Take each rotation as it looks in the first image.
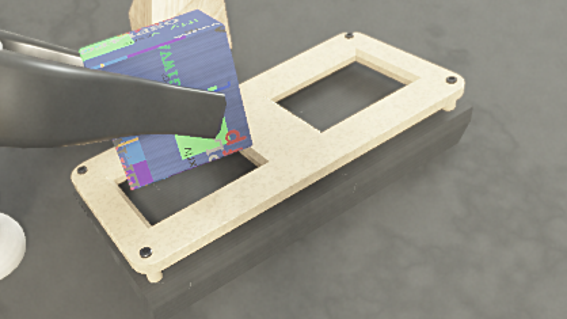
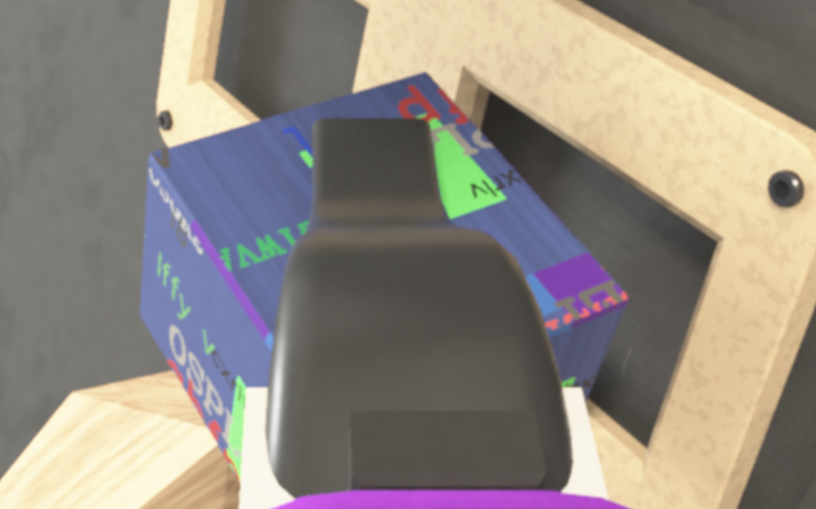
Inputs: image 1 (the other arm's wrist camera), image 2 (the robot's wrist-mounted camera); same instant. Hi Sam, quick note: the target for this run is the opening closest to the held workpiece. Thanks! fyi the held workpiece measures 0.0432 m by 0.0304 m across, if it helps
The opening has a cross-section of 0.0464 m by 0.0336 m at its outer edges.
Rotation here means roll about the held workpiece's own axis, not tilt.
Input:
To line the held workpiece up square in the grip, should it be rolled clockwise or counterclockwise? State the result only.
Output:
counterclockwise
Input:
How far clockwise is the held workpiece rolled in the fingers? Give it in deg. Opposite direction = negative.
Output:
13
